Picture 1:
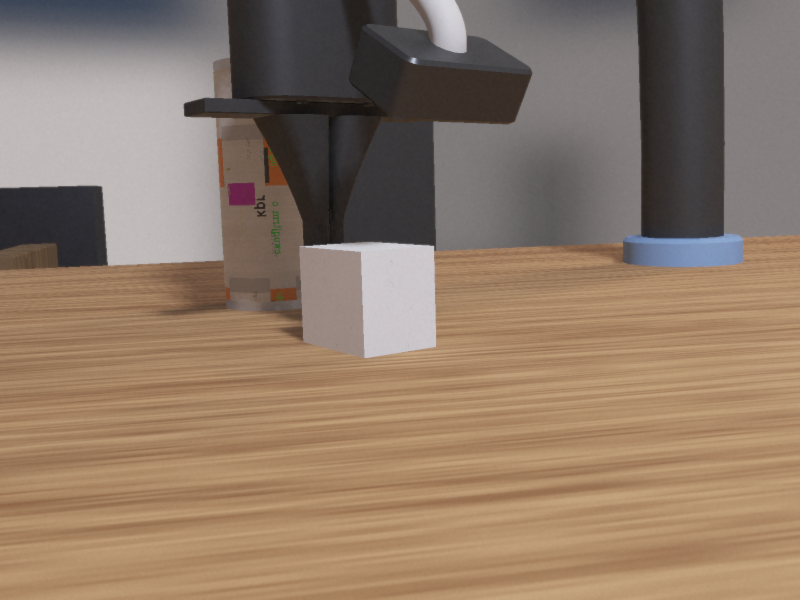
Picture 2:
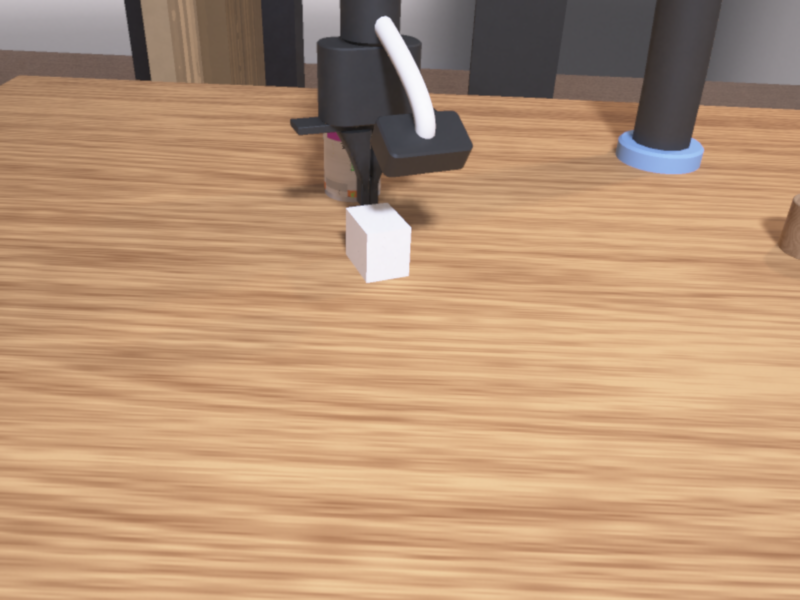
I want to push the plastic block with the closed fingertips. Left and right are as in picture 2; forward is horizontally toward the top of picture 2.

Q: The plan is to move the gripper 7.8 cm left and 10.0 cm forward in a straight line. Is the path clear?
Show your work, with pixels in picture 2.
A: Path of the gripper's tip: [367, 202] to [288, 156]
Height above the table: 3.0 cm to 3.0 cm
After 5.1 cm, the body of the gripper hits the can at [355, 125].
Answer: No
